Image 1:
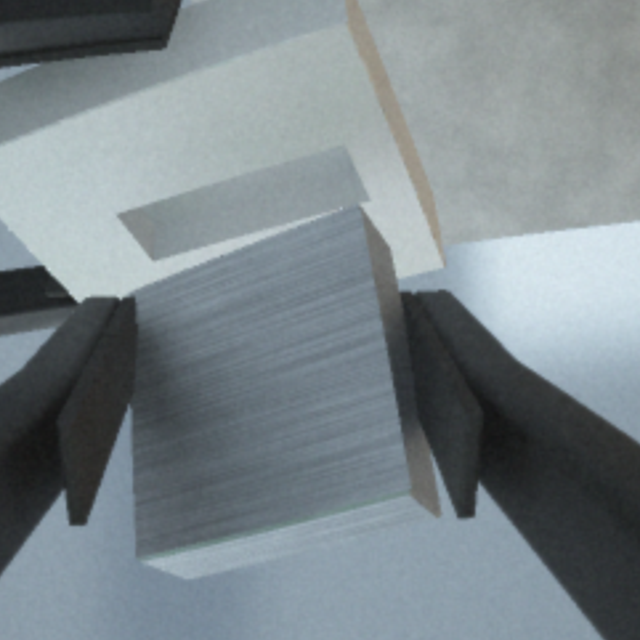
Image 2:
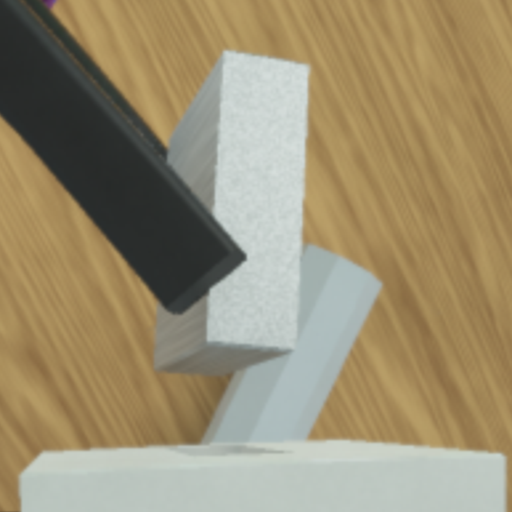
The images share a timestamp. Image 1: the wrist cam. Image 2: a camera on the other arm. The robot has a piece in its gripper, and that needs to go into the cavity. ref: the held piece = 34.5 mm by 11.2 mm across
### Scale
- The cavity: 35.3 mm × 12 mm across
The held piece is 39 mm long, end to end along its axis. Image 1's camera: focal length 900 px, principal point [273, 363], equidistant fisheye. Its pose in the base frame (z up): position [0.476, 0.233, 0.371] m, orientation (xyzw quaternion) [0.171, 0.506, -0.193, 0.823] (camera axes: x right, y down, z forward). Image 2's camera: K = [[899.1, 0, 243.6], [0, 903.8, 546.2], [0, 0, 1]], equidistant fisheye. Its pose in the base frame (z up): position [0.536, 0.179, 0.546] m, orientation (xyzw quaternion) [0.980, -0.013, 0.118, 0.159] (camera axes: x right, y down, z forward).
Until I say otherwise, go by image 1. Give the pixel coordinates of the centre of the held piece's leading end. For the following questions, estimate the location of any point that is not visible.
[257, 267]

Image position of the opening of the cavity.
[241, 206]

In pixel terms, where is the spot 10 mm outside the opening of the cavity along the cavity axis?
[241, 259]

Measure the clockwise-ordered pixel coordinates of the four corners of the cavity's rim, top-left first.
[115, 214], [344, 144], [370, 200], [153, 261]

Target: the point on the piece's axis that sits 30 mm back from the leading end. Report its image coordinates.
[279, 472]

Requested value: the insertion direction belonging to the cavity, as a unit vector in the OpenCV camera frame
[-0.02, -0.84, 0.55]

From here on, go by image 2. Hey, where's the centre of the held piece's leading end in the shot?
[215, 363]

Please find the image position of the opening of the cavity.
[219, 449]

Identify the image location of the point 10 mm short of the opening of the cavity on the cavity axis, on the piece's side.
[217, 376]

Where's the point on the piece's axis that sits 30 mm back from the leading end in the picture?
[227, 157]

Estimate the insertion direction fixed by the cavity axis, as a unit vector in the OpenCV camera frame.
[0.03, 0.99, 0.14]

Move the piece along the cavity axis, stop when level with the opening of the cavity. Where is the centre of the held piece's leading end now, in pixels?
[218, 449]

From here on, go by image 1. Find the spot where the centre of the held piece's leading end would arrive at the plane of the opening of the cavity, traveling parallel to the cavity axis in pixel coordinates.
[256, 203]

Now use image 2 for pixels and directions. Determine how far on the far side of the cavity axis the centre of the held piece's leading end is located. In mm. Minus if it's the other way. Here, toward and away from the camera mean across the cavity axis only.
2.2

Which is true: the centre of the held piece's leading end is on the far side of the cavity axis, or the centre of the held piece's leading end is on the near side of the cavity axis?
far side

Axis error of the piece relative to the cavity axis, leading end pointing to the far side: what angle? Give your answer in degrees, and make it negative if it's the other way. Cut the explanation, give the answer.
-3

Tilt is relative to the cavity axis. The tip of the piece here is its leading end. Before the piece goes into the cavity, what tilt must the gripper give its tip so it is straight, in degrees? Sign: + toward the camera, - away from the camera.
-3°

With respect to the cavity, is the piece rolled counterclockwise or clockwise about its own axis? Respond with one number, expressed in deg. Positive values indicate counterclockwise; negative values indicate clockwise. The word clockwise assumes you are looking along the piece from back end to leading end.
5

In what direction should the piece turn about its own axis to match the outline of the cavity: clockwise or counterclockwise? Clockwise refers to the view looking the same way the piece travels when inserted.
clockwise

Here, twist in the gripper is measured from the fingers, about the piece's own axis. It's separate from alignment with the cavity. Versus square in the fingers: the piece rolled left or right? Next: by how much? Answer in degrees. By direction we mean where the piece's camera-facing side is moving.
right, 27 deg

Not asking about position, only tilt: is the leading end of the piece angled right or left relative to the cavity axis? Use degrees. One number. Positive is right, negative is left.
-5

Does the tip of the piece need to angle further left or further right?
Further right
